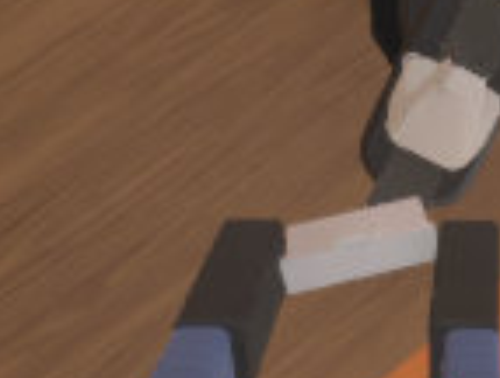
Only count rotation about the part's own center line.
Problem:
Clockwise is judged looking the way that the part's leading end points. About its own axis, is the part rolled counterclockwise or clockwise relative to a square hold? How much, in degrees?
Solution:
Counterclockwise, 11.1 degrees

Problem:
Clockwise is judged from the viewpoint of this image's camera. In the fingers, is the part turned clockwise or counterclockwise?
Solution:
Counterclockwise

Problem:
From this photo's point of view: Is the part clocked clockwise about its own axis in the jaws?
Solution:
No
